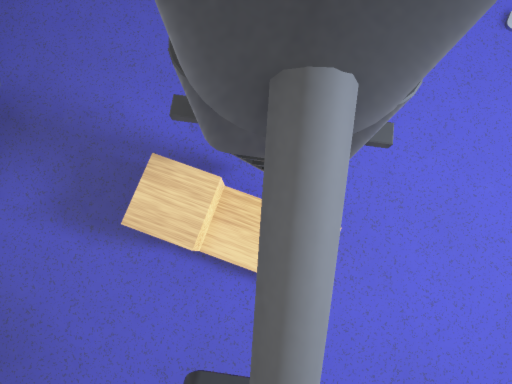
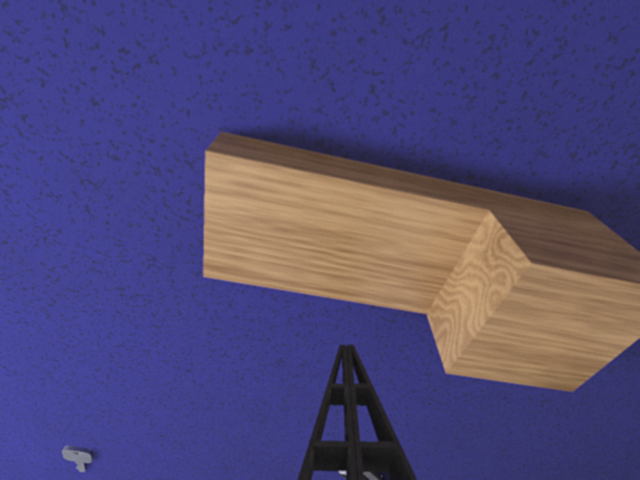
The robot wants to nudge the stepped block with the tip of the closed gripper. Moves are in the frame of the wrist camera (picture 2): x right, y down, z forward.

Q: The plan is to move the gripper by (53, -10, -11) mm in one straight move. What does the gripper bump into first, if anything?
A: The stepped block

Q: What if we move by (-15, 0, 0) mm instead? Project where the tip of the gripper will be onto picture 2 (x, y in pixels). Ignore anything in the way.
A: (308, 348)

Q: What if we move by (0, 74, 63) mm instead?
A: (337, 439)
